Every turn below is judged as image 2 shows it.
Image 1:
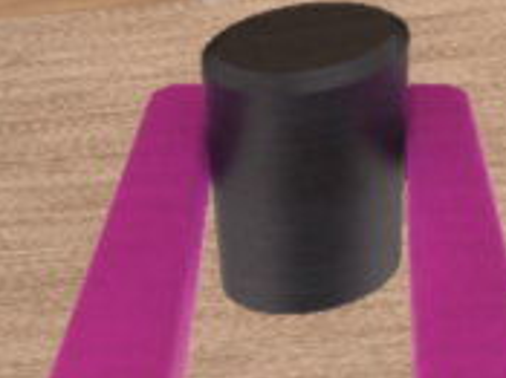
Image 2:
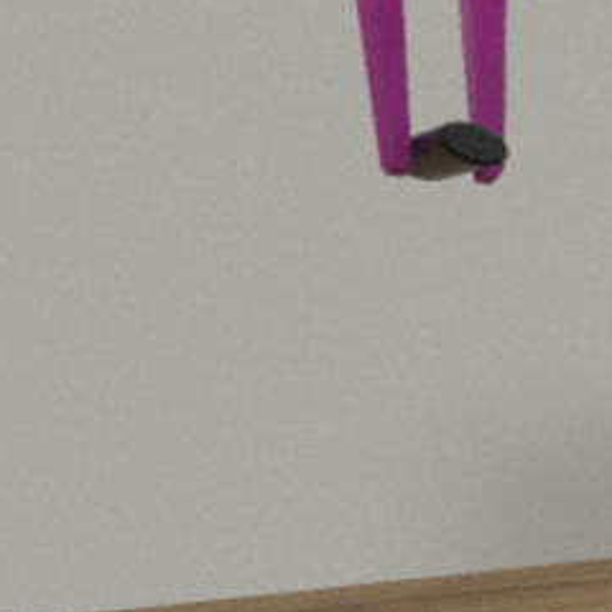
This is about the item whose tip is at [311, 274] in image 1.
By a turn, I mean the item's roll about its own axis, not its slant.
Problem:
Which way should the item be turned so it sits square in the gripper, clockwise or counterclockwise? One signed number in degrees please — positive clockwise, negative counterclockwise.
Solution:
-11.6
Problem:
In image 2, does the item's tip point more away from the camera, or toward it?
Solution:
Toward
